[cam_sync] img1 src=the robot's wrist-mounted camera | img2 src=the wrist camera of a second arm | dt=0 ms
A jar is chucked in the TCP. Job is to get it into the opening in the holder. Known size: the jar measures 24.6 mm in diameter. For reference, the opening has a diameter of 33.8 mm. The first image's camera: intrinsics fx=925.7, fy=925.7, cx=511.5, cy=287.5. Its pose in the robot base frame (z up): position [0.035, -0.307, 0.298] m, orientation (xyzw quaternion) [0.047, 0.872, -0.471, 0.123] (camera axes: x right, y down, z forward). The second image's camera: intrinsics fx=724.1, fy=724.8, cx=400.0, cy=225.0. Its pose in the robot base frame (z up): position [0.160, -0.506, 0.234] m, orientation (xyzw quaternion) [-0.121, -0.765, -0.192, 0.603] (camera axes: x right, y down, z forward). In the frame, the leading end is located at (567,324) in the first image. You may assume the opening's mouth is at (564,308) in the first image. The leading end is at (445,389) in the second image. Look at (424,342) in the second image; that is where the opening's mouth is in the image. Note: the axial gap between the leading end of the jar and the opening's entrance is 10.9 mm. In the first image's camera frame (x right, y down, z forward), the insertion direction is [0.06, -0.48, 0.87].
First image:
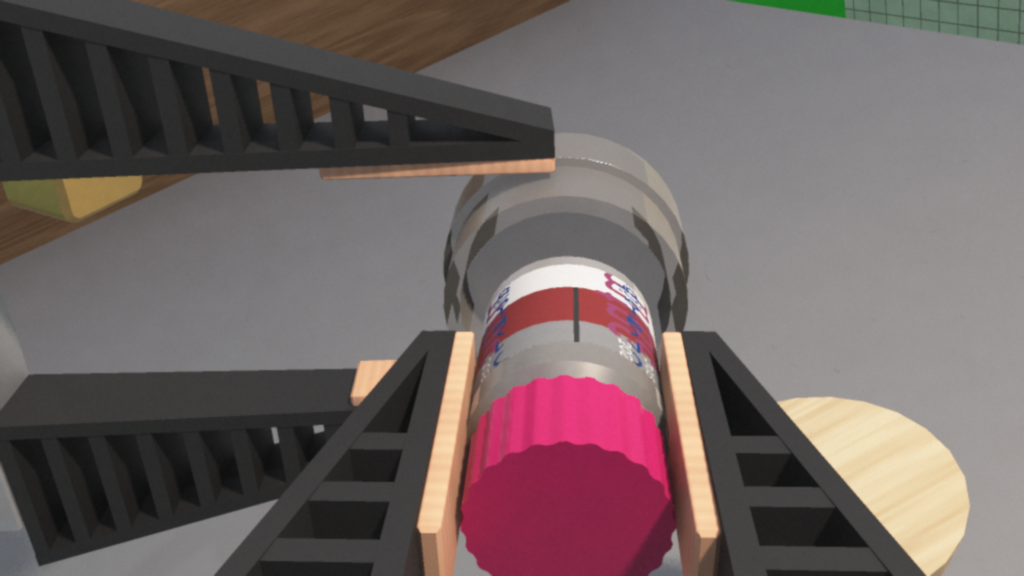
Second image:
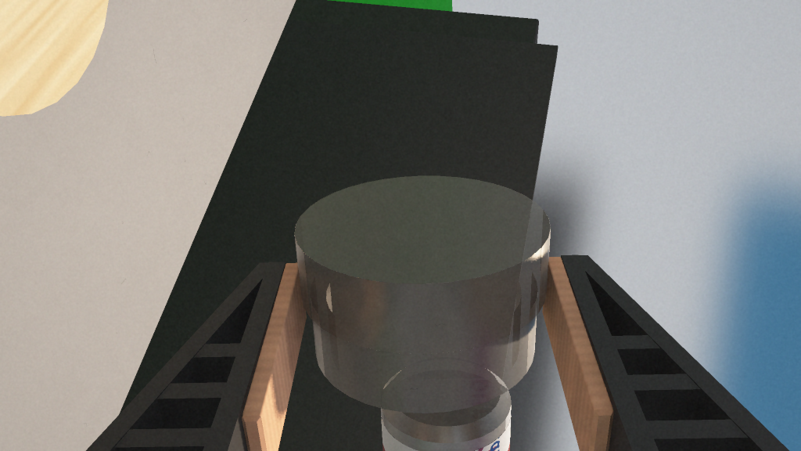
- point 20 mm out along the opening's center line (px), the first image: (564,379)
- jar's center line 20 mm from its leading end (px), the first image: (567,403)
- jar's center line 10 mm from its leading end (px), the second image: (445,431)
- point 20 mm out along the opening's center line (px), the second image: (426,429)
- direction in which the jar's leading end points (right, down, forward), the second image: [-0.03, -0.91, -0.42]
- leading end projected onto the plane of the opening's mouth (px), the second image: (444,340)
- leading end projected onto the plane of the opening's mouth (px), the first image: (567,288)

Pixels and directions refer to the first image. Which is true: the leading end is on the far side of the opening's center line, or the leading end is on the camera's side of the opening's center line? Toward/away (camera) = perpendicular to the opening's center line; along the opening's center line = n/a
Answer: camera's side

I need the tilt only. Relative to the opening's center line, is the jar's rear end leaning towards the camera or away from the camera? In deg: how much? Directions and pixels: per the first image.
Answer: 0°
